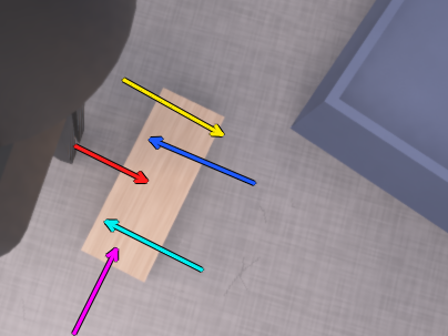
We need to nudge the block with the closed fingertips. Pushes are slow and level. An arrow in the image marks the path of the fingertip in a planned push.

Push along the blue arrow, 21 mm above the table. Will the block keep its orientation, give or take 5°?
No.
